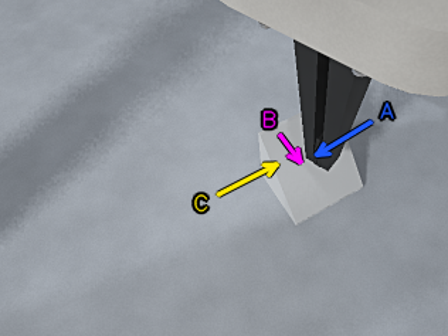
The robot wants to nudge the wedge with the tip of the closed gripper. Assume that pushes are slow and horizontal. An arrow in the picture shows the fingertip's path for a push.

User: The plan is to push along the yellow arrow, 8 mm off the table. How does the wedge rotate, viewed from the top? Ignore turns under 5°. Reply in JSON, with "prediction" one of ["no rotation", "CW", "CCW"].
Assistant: {"prediction": "CW"}

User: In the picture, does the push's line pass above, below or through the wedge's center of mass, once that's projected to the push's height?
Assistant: Above it

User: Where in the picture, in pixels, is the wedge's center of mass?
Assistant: (307, 161)

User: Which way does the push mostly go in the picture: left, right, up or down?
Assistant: right

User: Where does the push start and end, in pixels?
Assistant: From (218, 194) to (276, 164)
